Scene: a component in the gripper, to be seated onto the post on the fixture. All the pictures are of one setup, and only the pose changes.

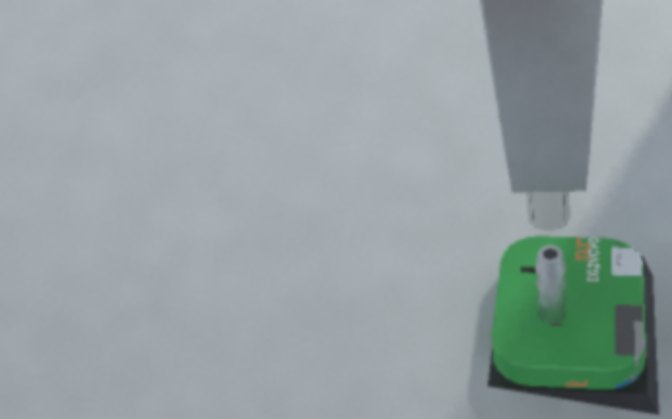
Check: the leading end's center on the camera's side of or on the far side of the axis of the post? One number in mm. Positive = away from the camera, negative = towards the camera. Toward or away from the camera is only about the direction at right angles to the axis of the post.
0.0

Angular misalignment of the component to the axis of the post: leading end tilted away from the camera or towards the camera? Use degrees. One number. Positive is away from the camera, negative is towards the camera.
0
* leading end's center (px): x=548, y=216
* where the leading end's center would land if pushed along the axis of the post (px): x=550, y=254

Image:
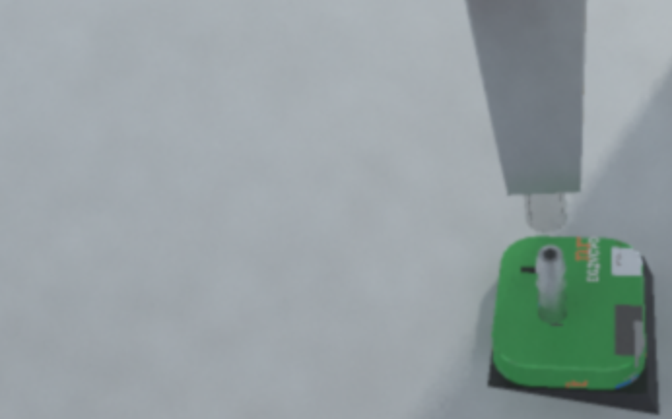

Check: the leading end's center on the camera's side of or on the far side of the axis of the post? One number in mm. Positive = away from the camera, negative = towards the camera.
3.6

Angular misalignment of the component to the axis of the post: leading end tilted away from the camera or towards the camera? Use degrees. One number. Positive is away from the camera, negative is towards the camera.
-1
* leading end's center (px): x=546, y=219
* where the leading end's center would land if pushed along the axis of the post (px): x=547, y=243

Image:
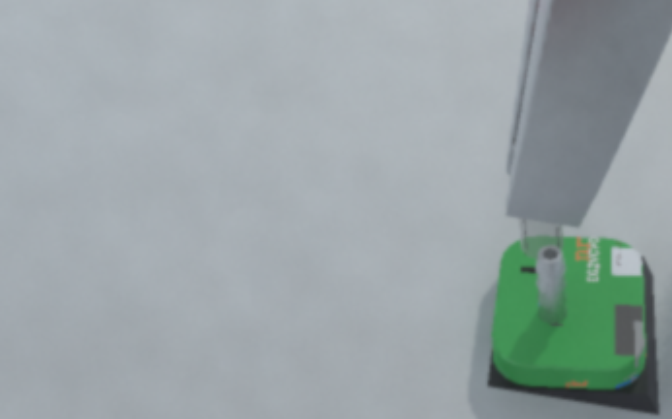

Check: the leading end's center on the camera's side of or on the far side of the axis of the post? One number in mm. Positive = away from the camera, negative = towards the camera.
-4.7

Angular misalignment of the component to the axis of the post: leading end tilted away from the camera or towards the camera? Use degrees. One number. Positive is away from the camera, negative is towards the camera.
0
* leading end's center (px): x=542, y=245
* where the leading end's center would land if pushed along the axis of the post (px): x=543, y=267

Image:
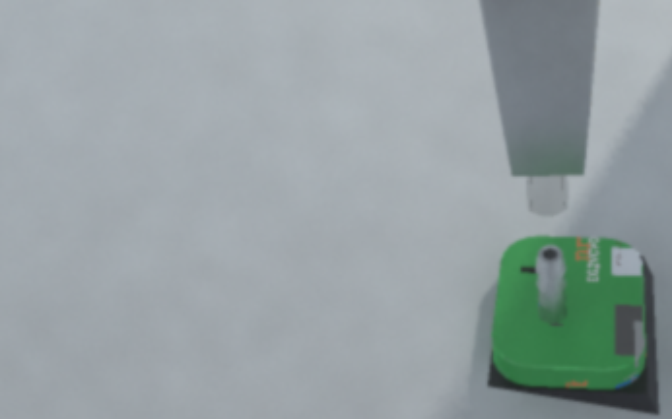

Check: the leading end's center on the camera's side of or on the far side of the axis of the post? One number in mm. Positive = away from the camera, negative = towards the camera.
5.6

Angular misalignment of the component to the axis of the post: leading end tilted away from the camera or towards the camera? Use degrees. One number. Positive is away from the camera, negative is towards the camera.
-6
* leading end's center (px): x=547, y=204
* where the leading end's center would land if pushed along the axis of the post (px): x=548, y=238

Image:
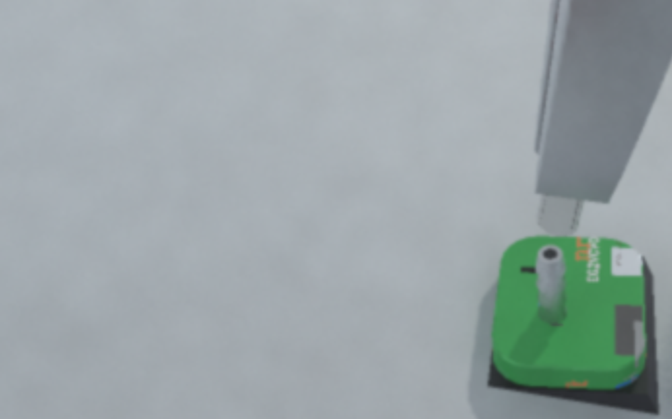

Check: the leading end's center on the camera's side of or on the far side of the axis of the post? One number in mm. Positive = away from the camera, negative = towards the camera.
-0.4

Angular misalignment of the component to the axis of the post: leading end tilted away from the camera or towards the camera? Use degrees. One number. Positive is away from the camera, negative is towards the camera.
0
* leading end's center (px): x=557, y=222
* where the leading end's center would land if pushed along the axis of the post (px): x=558, y=254

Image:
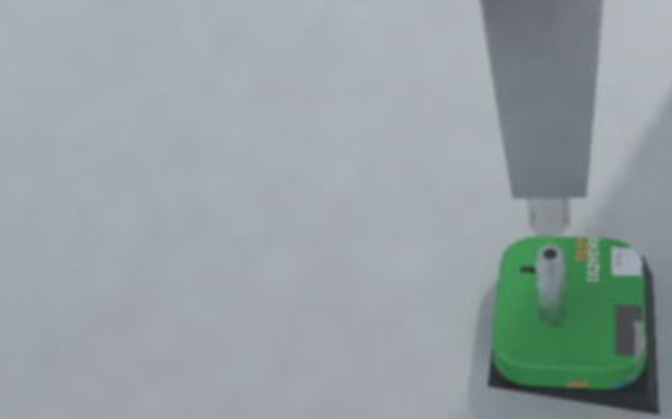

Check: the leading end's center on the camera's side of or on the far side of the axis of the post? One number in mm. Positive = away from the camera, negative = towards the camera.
0.0

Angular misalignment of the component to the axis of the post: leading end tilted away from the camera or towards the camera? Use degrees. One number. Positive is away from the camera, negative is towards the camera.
0
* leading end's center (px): x=549, y=222
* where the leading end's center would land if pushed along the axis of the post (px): x=550, y=254

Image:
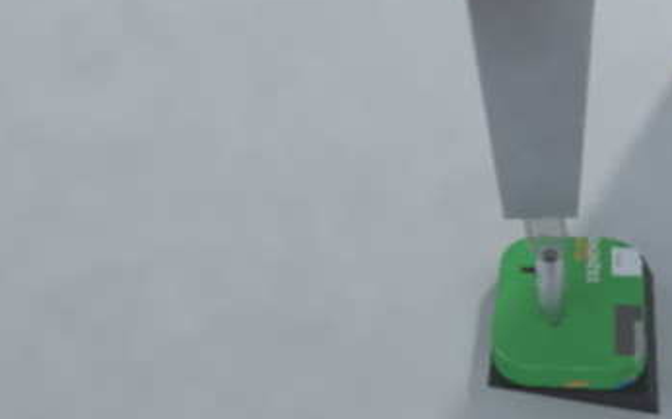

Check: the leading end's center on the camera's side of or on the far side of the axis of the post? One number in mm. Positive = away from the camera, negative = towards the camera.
-1.3

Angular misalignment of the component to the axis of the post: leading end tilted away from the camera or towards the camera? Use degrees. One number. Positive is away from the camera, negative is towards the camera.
-4
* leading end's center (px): x=549, y=245
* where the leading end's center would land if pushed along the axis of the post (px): x=549, y=257

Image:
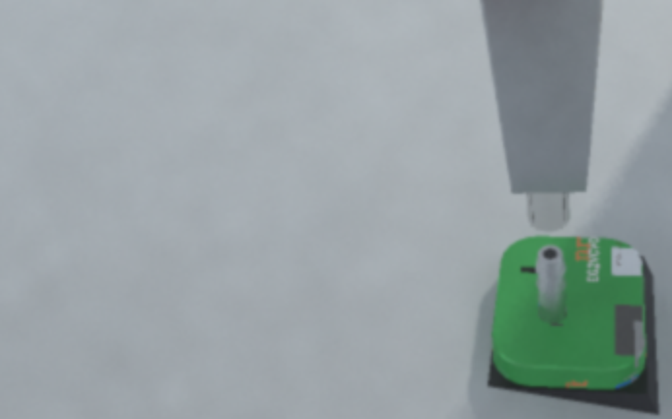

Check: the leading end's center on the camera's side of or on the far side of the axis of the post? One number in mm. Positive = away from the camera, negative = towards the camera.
-0.1

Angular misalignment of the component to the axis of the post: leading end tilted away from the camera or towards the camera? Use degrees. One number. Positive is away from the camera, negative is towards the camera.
0
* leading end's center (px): x=548, y=217
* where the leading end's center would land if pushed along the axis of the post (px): x=550, y=254
